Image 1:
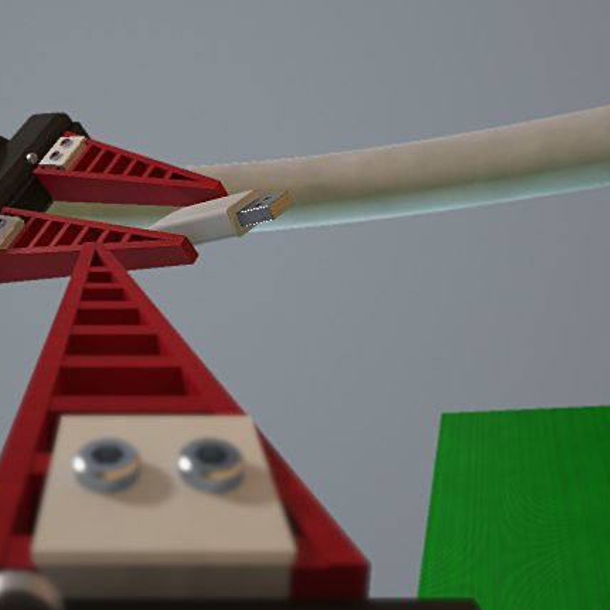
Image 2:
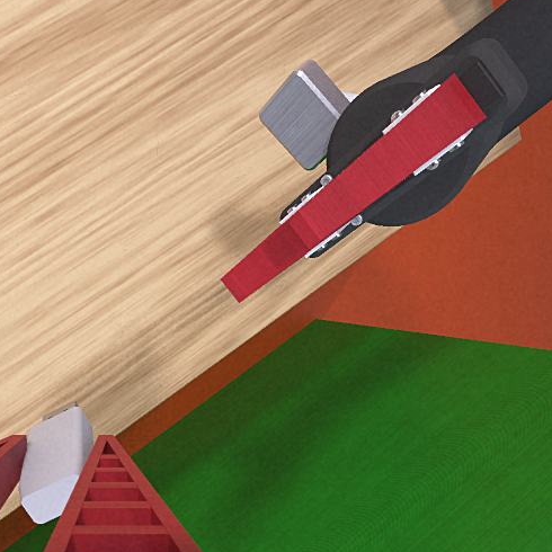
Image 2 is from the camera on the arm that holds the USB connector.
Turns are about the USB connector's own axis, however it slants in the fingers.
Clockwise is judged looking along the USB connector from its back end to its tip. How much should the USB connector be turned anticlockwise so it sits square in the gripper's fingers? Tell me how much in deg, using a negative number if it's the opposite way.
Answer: -25

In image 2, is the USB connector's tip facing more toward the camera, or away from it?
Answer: away

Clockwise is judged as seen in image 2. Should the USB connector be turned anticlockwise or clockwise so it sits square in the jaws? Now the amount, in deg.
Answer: clockwise, 25 degrees

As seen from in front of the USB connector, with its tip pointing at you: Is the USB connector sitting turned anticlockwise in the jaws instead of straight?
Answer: no

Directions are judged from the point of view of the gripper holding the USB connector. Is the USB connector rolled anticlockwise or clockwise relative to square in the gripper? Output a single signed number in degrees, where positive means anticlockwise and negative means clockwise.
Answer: 25
